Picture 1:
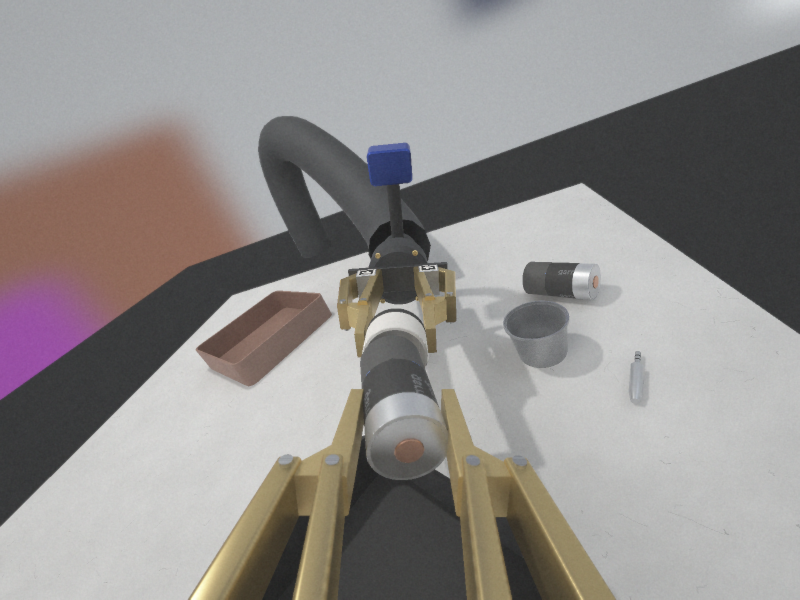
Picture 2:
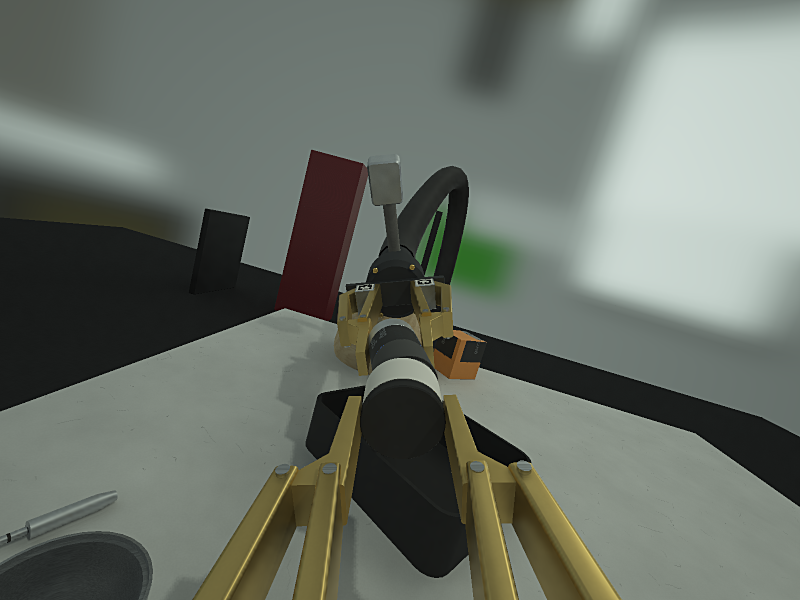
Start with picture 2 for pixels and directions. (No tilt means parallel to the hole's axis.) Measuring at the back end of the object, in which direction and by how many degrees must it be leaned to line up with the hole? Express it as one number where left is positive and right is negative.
-9°
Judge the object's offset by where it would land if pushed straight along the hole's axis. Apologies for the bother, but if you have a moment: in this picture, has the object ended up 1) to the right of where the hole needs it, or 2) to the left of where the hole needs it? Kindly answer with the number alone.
1
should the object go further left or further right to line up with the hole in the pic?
further left
